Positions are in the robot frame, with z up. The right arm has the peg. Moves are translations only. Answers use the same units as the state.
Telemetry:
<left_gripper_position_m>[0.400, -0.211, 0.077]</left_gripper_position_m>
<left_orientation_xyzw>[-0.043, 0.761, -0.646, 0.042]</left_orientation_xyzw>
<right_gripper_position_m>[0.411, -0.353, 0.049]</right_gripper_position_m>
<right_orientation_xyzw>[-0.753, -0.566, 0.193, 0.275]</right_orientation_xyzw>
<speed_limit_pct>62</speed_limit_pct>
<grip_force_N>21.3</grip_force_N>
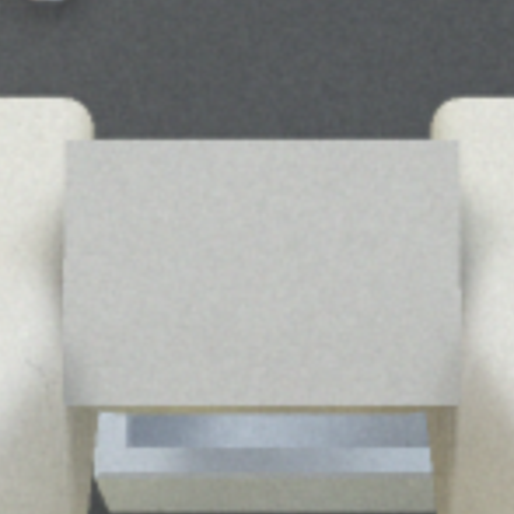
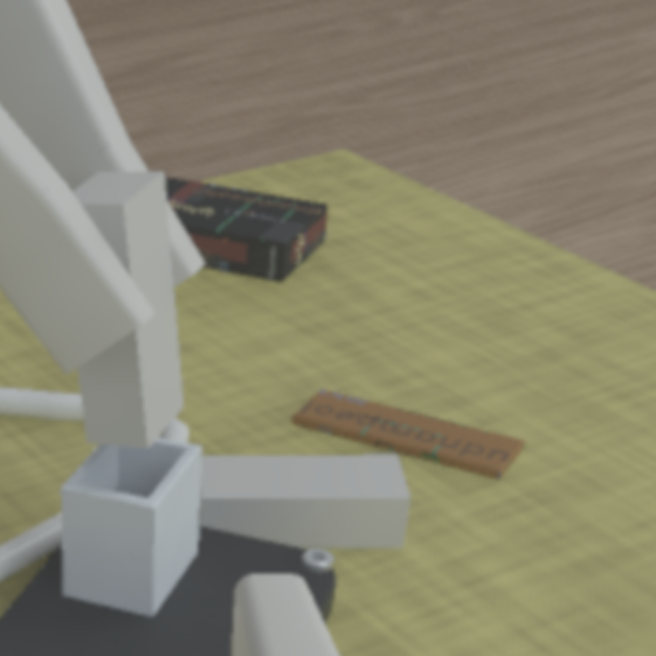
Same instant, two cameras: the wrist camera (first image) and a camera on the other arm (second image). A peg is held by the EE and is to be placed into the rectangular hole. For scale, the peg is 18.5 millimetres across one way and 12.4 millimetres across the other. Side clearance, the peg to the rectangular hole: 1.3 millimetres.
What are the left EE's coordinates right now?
[0.400, -0.211, 0.077]
